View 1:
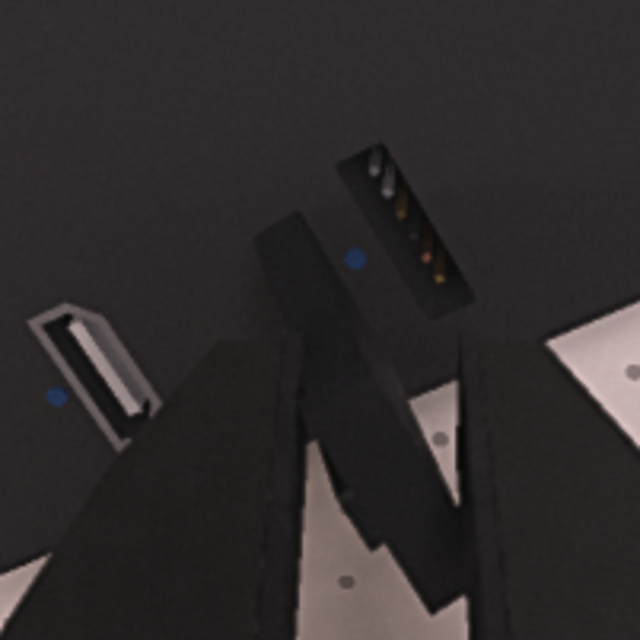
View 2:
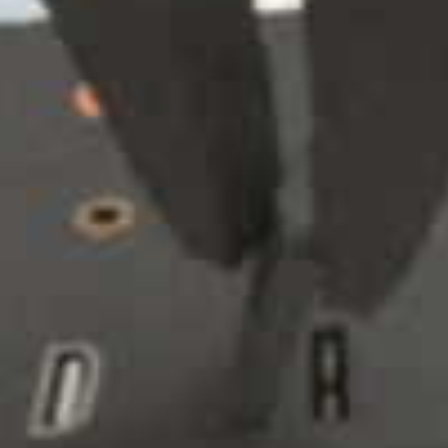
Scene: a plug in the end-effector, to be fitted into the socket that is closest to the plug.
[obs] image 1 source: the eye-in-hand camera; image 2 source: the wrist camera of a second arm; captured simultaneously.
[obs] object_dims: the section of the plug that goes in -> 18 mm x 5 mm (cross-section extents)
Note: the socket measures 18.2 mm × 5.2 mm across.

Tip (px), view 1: [321, 297]
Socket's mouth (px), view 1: [406, 233]
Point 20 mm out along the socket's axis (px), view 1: [393, 366]
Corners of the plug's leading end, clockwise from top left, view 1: [250, 235], [298, 207], [388, 356], [342, 384]
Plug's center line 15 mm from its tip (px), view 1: [356, 384]
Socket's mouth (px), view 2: [329, 371]
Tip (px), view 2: [252, 376]
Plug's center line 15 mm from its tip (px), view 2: [279, 294]
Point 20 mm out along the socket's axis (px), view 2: [320, 250]
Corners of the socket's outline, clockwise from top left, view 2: [309, 327], [347, 324], [351, 420], [309, 422]
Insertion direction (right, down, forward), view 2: [0.01, 0.81, 0.59]
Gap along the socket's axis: 1 mm
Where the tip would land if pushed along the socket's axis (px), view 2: [253, 384]
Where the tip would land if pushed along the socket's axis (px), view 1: [322, 289]
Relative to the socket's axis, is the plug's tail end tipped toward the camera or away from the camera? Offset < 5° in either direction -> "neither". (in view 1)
Toward
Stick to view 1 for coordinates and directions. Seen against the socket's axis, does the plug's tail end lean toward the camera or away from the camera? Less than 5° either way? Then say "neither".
Toward
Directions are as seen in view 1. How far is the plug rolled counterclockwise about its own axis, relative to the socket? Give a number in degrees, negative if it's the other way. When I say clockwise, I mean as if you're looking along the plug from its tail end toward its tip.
-2
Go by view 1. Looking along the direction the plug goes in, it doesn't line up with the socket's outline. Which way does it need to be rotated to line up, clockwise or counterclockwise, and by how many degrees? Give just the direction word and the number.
counterclockwise 2
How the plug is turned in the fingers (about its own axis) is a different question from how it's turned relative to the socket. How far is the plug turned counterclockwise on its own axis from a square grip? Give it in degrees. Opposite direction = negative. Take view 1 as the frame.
+28
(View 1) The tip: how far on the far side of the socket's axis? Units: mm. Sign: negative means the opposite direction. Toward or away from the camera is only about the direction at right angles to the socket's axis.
+7
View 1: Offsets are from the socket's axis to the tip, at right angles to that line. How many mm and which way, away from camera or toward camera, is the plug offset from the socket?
7 mm away from the camera.
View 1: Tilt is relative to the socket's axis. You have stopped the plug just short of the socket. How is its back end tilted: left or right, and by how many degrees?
Right, 17°
